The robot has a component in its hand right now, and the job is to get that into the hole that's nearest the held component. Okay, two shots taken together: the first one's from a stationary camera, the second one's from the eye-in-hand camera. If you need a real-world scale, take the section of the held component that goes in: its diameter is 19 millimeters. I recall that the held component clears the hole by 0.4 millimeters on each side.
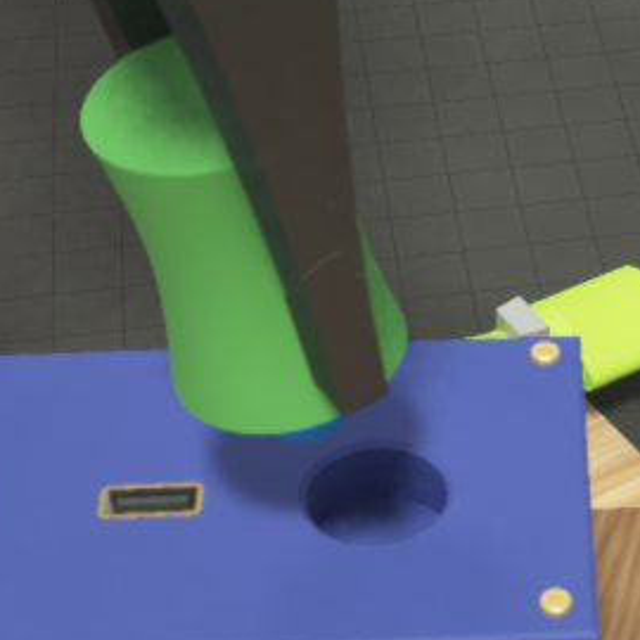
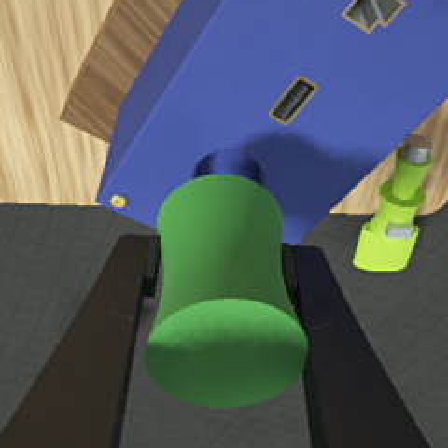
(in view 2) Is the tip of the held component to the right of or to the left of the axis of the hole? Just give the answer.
left

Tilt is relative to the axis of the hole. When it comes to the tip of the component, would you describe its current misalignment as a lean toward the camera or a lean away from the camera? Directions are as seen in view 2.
Away

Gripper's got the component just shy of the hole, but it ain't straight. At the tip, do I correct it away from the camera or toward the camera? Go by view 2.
Toward

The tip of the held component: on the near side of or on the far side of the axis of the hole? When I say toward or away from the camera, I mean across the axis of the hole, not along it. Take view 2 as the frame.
near side

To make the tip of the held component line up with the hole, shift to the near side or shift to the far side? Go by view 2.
far side
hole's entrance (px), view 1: [376, 491]
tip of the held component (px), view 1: [308, 412]
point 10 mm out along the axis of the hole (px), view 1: [370, 438]
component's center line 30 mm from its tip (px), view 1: [253, 233]
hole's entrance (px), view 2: [228, 179]
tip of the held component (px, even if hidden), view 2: [218, 203]
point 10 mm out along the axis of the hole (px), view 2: [228, 202]
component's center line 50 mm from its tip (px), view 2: [227, 356]
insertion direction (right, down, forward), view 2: [0.01, -0.71, 0.71]
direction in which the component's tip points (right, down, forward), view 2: [-0.04, -0.62, 0.78]
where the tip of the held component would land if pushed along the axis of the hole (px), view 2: [220, 152]
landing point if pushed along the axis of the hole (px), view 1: [323, 529]

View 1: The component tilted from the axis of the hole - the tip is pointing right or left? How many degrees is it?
right, 7 degrees

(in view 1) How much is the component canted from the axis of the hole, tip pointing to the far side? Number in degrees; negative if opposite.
0

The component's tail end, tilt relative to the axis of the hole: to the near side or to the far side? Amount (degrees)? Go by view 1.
0 degrees
